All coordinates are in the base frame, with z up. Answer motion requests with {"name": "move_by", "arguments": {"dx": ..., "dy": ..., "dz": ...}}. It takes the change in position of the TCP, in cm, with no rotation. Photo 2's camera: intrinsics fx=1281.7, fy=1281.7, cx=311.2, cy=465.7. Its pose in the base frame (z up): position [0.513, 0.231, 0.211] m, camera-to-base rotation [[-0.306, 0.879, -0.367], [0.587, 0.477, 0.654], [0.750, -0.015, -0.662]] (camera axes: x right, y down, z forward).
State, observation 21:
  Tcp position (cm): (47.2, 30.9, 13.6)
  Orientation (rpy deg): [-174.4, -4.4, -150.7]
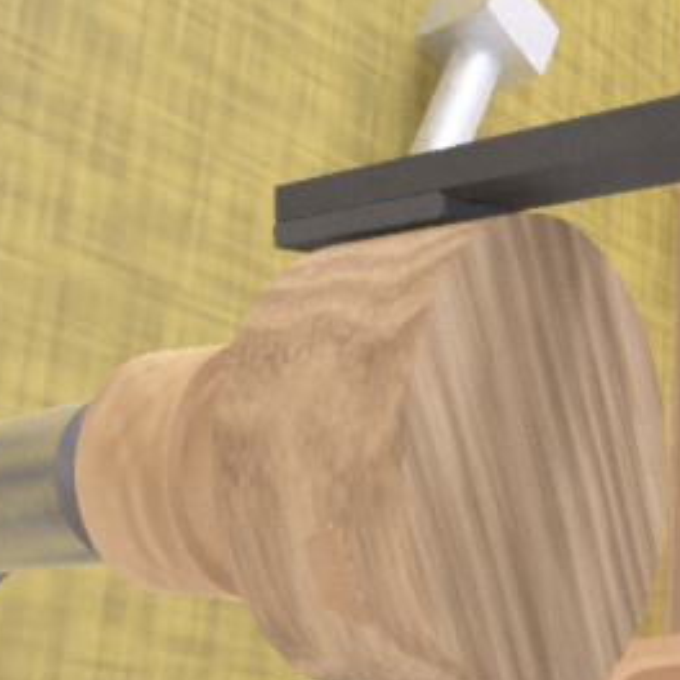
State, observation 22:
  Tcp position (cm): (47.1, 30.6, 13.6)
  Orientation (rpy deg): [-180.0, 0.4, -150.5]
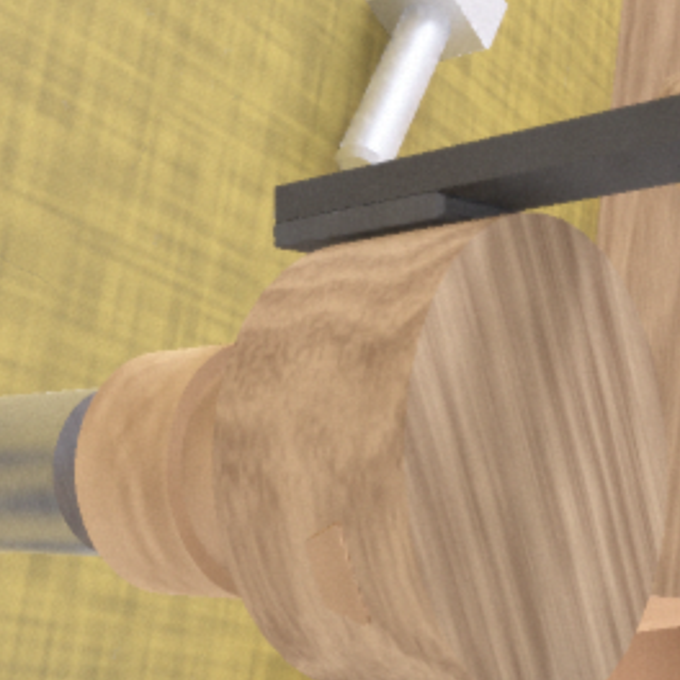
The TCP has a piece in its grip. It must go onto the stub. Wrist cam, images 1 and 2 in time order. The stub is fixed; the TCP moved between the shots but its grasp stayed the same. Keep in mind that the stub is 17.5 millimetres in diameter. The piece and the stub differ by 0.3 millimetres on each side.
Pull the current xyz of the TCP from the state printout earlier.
(47.1, 30.6, 13.6)
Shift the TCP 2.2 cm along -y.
{"name": "move_by", "arguments": {"dx": 0.0, "dy": -2.2, "dz": 0.0}}
